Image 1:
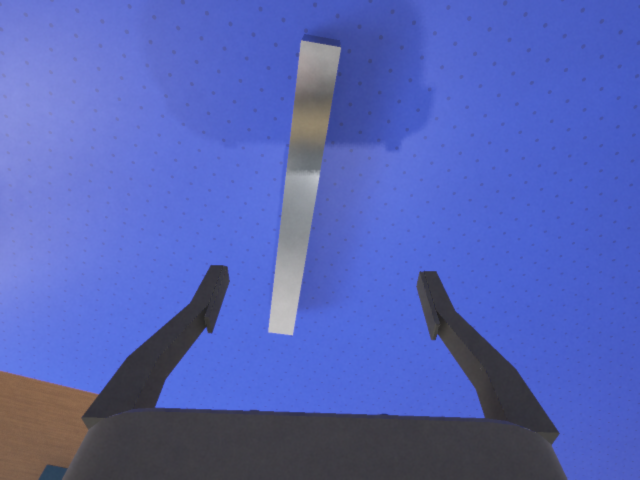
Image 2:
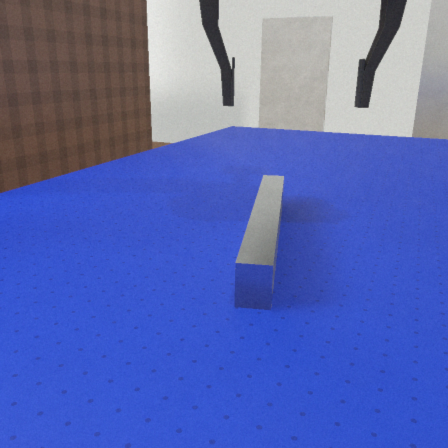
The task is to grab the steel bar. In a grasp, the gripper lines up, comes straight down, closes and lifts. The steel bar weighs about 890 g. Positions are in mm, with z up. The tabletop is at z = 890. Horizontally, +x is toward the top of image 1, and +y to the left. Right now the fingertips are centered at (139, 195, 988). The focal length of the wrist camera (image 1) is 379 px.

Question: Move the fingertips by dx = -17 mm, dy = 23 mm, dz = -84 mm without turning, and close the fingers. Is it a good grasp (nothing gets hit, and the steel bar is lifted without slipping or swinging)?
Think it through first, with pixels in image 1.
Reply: Open fingertips: (225, 213) and (356, 216)
Their height above the table: 14 mm
Way in: clear.
The fingers overlap it by 12 mm from their tips.
Width at the pads: 20 mm
Once gripped, the pads press on it about 5° from head-on.
Weight: about 890 g
Center of mass: (297, 213), 1 mm horizontally from the middle of where it's gripped
The pads can hold that.
Answer: Yes.
